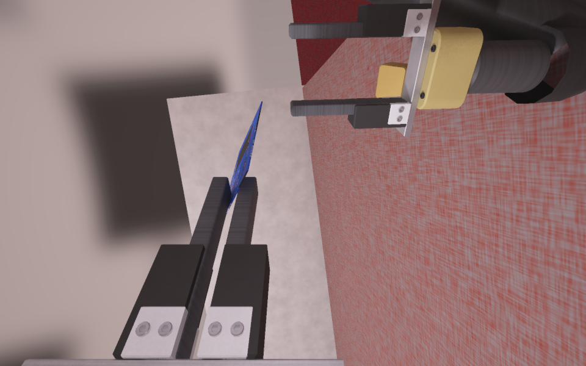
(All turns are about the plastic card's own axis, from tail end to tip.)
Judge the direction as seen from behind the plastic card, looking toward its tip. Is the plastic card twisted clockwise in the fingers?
Yes

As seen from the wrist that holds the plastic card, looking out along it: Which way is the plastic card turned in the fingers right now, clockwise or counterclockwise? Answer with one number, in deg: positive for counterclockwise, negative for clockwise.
-26.5

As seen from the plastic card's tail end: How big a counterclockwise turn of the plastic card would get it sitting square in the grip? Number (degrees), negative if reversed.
26.5
